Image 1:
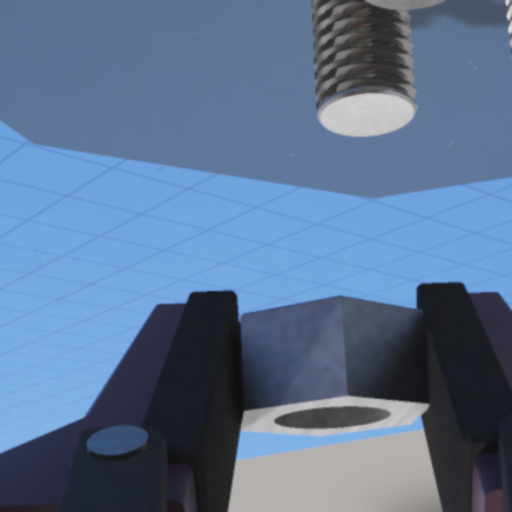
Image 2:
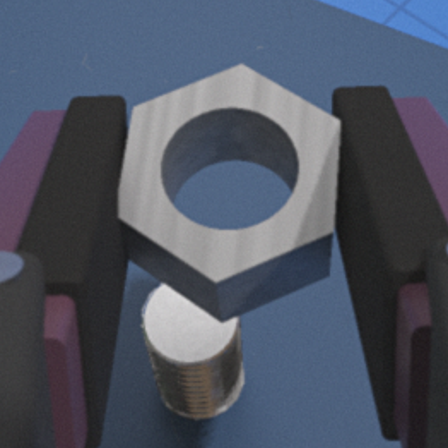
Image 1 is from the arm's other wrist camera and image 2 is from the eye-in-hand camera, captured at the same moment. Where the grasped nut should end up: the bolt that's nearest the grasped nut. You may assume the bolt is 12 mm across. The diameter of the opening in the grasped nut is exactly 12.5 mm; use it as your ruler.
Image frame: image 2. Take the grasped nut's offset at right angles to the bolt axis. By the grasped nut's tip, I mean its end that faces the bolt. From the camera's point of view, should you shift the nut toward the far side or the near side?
The far side
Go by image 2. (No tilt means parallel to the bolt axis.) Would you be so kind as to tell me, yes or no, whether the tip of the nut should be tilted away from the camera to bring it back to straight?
No
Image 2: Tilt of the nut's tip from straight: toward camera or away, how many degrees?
Away, 2.4°
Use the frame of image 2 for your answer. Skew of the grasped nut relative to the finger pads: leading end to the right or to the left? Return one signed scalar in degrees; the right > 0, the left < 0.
1.6
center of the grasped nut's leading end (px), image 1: x=326, y=326
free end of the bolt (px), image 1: x=367, y=116
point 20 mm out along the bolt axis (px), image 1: x=377, y=281
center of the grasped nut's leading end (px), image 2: x=234, y=216
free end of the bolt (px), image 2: x=190, y=317
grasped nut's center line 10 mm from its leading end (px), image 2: x=229, y=168
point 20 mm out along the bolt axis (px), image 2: x=178, y=239
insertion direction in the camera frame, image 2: [0.05, 0.54, 0.84]
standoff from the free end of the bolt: 24.8 mm
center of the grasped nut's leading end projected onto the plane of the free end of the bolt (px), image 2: x=240, y=317
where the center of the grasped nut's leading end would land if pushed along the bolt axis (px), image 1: x=316, y=117
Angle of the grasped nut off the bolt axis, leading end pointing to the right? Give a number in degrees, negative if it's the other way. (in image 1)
-0.9
